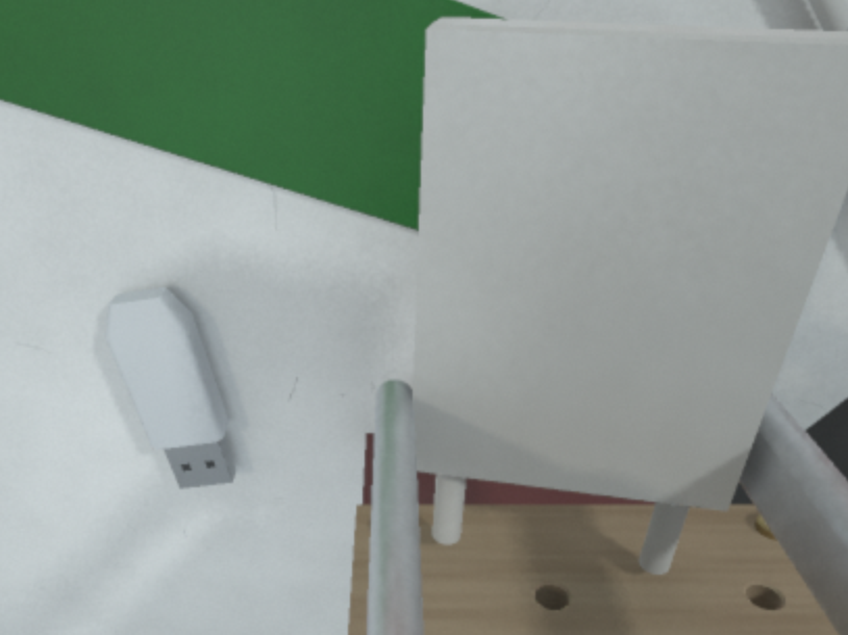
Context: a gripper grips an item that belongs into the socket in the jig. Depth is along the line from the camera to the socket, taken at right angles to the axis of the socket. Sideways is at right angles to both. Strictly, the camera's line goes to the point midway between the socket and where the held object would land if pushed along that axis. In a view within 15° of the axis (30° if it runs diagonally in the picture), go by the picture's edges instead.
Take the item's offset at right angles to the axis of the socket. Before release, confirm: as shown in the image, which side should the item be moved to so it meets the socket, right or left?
Right
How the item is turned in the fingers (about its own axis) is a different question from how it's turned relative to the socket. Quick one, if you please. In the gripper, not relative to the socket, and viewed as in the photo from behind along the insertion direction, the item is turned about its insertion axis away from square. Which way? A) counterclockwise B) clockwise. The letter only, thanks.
B
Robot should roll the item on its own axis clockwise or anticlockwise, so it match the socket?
anticlockwise
